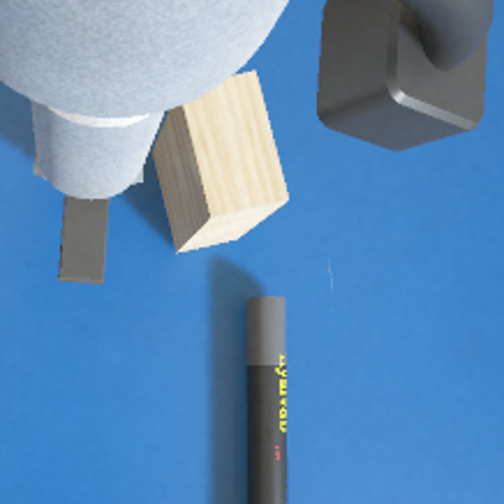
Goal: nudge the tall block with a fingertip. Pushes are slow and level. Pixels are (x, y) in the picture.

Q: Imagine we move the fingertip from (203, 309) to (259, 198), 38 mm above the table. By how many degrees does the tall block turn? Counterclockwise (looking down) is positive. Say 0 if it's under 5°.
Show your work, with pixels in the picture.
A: In the picture, it goes mostly up.
The center of mass is at (211, 172). Projected to the push's height, it's at (215, 168).
The push's line passes right of the center of mass.
Pushing up, right of the center of mass, turns it counterclockwise.
Answer: 25
